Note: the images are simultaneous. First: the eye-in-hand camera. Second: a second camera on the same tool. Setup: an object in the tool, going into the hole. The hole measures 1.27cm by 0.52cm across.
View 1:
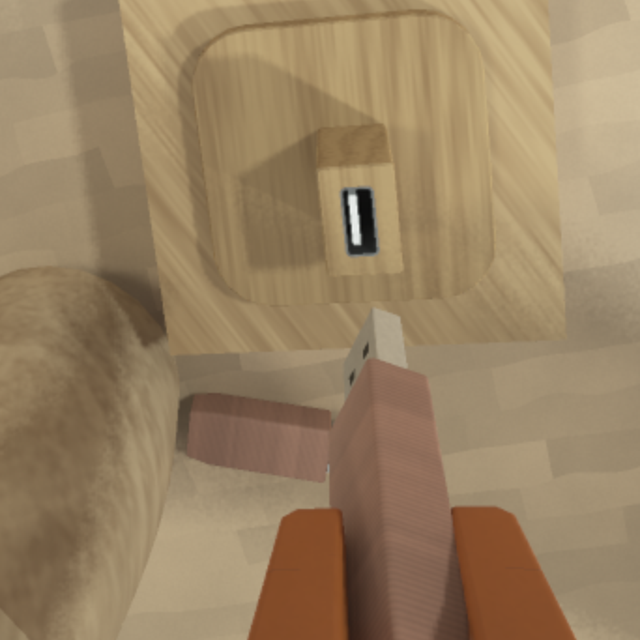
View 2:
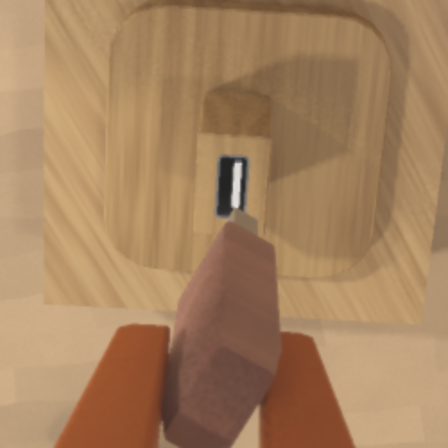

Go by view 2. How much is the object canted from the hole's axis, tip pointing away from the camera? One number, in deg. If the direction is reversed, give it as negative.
8.9
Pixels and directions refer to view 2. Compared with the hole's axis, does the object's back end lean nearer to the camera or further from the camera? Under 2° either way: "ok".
nearer
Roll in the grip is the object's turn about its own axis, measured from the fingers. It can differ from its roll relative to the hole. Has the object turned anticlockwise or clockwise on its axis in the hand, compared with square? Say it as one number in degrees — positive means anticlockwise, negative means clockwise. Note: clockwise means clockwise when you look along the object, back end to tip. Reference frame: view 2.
-26.8
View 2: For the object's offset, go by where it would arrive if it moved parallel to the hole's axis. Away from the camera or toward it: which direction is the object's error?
Toward the camera.
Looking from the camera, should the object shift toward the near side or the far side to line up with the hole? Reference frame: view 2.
Far side
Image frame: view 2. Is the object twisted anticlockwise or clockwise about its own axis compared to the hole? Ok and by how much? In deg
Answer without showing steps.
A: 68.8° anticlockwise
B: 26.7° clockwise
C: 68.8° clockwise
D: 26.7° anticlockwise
B
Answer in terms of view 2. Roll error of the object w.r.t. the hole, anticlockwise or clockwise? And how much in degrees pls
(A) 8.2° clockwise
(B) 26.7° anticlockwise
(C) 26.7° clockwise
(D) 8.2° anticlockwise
C
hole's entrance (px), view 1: (359, 221)
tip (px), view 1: (371, 340)
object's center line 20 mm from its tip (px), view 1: (381, 455)
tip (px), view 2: (228, 243)
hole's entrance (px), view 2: (231, 187)
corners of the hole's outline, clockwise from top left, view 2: (220, 156), (247, 158), (243, 217), (216, 215)
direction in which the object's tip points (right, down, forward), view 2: [-0.01, -0.14, 0.99]
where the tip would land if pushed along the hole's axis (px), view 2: (232, 163)
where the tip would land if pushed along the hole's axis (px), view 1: (363, 247)
